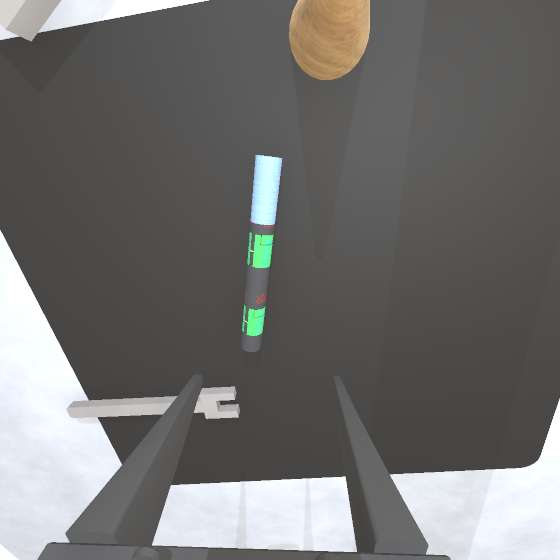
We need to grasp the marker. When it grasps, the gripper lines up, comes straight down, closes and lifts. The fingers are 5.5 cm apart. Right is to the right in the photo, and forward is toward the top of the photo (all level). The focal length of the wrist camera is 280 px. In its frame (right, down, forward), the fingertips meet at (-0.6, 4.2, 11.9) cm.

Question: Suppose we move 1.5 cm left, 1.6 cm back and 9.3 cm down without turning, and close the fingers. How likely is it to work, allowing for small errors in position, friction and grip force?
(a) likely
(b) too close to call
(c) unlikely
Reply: a

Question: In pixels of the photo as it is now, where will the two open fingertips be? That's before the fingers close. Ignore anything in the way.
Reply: (221, 306) and (293, 306)
